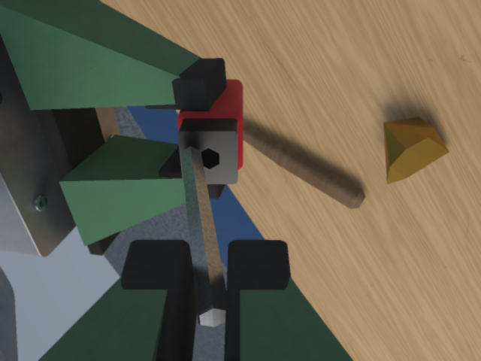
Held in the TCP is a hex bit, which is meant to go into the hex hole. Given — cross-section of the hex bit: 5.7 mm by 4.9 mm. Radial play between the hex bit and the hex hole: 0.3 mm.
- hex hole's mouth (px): [208, 158]
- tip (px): [191, 155]
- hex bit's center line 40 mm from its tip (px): [209, 283]
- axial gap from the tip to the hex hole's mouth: 2.0 mm
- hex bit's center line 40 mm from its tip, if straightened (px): [161, 277]
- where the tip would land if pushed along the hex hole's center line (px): [192, 151]
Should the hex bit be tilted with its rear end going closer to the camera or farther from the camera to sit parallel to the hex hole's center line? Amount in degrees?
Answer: closer, 1°
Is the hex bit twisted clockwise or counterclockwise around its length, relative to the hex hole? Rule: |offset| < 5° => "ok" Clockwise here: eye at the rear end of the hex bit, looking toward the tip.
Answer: ok
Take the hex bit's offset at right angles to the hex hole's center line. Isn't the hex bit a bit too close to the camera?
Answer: Yes
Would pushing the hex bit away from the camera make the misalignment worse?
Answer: No
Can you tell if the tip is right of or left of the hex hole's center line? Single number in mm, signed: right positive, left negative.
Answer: -4.6
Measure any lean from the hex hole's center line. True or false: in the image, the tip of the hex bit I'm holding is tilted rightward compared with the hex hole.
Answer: False
